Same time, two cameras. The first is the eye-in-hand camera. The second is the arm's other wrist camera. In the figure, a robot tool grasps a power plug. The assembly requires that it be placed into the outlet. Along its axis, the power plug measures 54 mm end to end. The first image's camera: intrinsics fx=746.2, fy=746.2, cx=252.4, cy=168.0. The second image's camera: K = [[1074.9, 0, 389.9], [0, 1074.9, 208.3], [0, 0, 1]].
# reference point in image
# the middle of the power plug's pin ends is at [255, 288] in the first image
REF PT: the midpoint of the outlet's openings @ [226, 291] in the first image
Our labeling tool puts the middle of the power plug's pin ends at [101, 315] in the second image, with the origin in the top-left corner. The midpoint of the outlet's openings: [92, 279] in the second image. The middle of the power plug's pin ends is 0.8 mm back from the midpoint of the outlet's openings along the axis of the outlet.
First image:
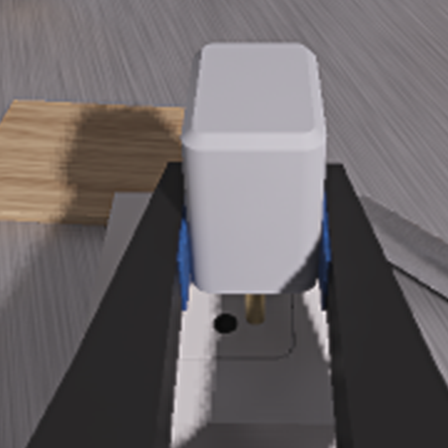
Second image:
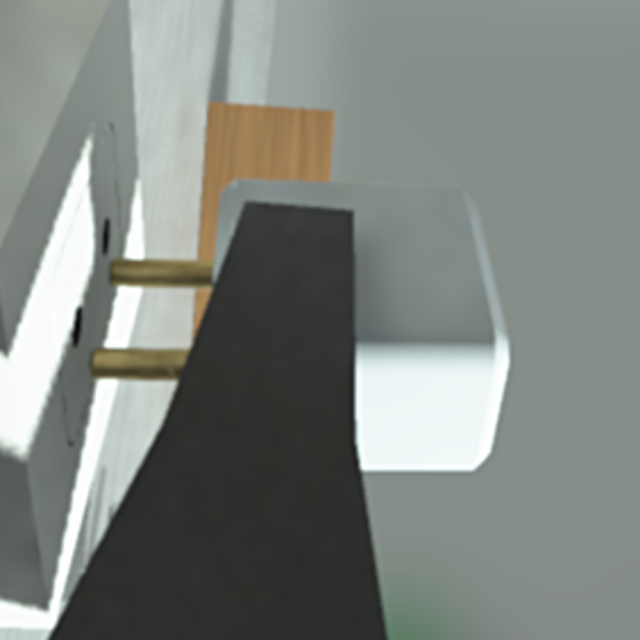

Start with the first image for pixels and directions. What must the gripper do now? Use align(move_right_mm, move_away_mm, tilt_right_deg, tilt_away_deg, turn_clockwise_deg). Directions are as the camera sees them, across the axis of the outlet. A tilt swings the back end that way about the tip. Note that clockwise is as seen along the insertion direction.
align(-6.7, 0.2, 0, -4, 0)

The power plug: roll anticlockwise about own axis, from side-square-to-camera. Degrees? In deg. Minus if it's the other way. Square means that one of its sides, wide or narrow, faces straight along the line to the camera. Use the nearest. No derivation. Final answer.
-1
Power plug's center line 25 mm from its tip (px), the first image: [254, 204]
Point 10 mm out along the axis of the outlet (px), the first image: [225, 261]
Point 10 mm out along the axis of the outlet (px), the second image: [166, 283]
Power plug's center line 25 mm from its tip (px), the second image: [279, 318]
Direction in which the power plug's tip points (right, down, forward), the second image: [-0.99, -0.03, -0.11]
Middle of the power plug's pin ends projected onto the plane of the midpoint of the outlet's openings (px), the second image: [95, 315]
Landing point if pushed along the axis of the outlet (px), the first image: [255, 291]
